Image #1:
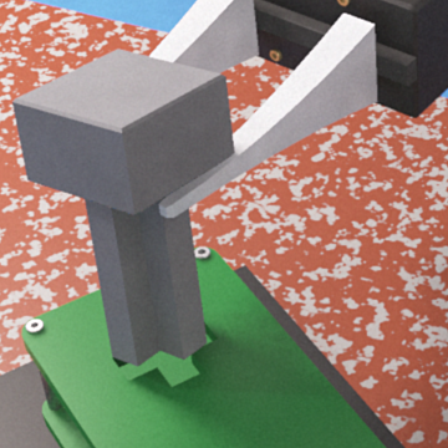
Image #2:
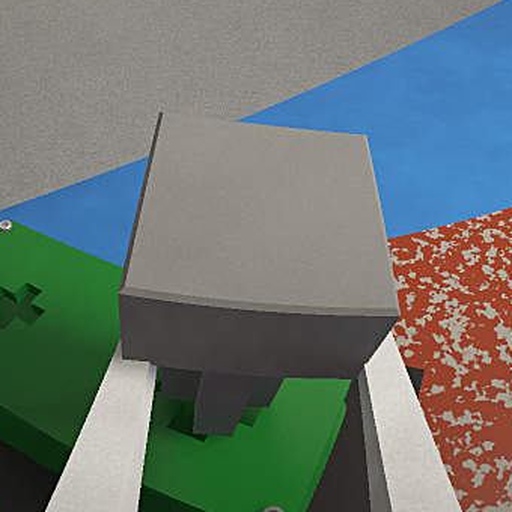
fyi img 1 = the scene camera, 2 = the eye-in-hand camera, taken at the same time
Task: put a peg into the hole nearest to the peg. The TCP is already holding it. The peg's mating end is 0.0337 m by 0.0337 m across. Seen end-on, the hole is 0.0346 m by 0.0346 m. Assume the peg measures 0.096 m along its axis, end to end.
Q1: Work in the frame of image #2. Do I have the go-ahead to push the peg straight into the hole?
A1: No. Tilt the peg's upper end 7° left and 10° away from the camera, pivoting on its lower end. Twist it 22° clockwise, as seen from its upper end. Shift the peg 0.19 cm left. Then guide it straight in.
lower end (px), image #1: (159, 340)
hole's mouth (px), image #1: (165, 348)
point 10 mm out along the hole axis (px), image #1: (161, 328)
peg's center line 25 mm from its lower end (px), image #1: (149, 278)
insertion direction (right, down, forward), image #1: [0.01, 0.75, 0.66]
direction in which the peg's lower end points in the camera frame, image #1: [0.05, 0.88, 0.48]
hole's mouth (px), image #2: (210, 394)
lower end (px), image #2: (215, 388)
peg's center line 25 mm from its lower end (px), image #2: (224, 357)
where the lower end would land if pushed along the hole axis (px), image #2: (216, 393)
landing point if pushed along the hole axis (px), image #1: (160, 346)
